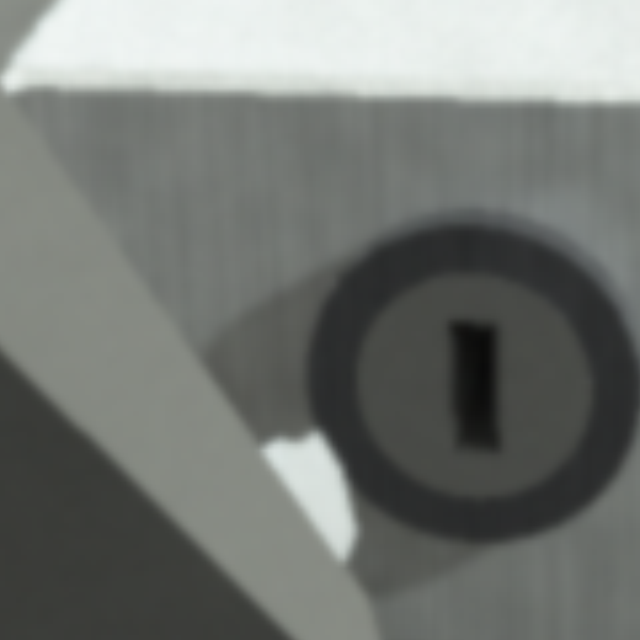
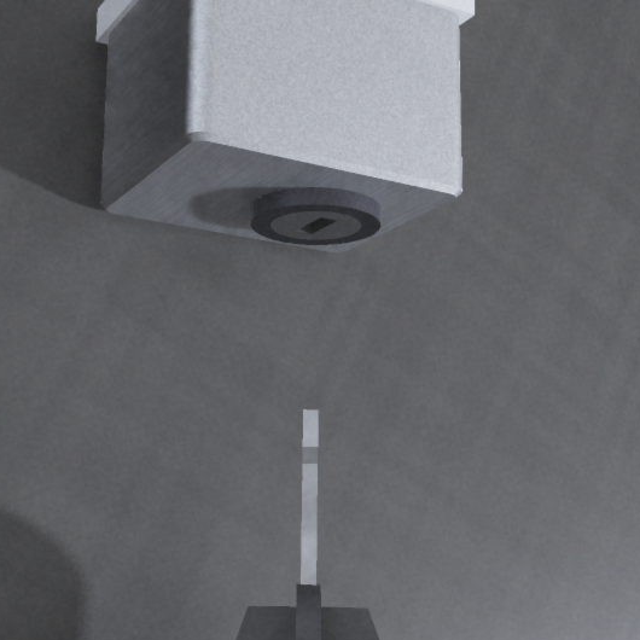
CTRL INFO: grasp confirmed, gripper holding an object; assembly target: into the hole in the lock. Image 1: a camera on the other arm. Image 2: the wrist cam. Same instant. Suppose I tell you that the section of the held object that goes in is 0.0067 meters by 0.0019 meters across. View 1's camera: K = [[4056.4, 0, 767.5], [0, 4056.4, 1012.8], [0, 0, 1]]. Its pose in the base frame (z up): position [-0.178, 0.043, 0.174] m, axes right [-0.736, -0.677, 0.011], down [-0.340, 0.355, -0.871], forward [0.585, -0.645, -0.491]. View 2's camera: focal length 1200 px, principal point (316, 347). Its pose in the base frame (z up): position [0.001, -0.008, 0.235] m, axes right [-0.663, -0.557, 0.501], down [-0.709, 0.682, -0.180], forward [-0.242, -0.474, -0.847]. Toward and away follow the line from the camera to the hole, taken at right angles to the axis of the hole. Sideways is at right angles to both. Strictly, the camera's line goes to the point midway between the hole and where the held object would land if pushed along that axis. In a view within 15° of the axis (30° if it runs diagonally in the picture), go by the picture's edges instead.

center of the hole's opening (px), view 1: (474, 387)
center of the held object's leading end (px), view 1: (311, 458)
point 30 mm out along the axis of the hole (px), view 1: (400, 613)
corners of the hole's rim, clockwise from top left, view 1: (447, 320), (497, 321), (500, 453), (451, 451)
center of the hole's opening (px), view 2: (315, 225)
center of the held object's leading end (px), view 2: (310, 410)
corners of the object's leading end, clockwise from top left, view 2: (303, 409), (318, 409), (317, 412), (303, 412)
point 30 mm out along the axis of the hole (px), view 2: (313, 439)
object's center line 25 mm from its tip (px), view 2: (307, 610)
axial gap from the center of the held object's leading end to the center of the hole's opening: 27.4 mm
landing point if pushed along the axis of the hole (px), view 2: (312, 207)
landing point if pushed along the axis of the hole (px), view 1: (389, 266)
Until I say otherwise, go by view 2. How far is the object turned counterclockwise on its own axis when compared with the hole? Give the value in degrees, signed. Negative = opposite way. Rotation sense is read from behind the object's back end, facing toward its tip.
29
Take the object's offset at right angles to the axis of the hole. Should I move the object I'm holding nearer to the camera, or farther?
I should move it farther.
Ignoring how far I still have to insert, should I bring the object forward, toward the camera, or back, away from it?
I should bring it back.
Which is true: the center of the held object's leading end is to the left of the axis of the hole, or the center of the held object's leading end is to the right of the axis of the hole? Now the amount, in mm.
left, 0.5 mm
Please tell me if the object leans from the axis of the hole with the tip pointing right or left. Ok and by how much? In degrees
0°
